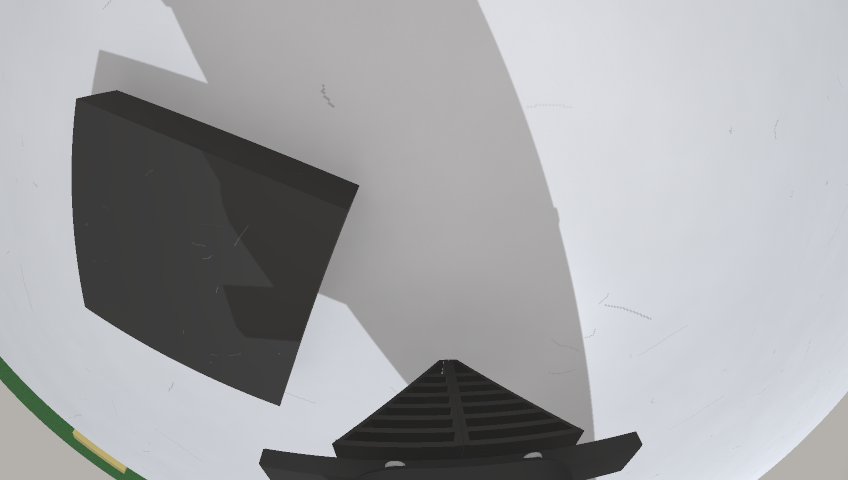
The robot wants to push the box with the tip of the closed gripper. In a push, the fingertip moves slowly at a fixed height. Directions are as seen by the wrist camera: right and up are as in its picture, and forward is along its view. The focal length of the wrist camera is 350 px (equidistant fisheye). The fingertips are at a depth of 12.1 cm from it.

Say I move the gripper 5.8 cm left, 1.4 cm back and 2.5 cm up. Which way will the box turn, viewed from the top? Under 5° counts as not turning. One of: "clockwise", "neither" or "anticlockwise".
neither

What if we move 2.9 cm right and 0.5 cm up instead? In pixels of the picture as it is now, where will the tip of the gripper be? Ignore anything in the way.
(524, 350)

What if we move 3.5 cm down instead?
(445, 445)
